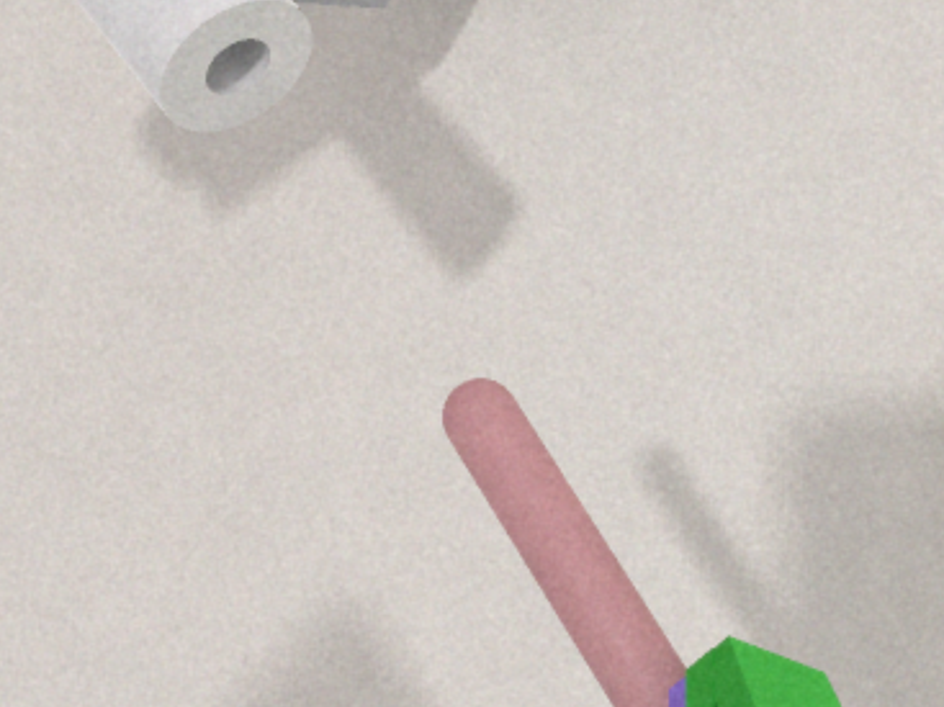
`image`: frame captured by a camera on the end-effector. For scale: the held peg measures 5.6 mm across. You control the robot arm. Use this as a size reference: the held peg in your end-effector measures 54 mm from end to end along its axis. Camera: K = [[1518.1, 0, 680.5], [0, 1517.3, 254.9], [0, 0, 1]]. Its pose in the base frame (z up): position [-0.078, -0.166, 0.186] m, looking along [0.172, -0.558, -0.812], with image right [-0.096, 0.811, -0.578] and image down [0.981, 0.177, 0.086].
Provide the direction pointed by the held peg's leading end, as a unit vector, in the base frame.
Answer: [-0.66, -0.75, 0.00]

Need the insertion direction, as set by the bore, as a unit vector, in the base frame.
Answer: [-0.54, -0.84, 0.00]

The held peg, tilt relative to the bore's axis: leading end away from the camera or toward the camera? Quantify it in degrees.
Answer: Toward, 5°

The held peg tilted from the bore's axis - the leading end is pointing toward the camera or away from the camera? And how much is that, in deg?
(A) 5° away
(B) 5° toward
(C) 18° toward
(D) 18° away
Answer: B

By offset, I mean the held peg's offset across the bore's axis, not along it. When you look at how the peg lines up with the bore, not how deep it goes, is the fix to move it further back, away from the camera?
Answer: Yes

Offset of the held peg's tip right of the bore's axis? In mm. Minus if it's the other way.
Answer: -2.2

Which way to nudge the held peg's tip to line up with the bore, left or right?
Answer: Right

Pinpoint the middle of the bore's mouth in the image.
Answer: [238, 67]

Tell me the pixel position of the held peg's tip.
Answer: [461, 386]

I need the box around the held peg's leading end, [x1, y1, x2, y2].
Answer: [446, 375, 476, 396]

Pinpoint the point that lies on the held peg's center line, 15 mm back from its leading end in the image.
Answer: [568, 557]

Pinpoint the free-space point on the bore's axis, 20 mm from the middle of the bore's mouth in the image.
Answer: [371, 228]

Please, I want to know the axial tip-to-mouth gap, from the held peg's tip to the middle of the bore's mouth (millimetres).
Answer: 35.9 mm

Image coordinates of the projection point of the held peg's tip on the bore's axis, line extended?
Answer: [489, 371]

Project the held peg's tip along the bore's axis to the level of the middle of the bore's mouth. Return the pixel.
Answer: [210, 76]
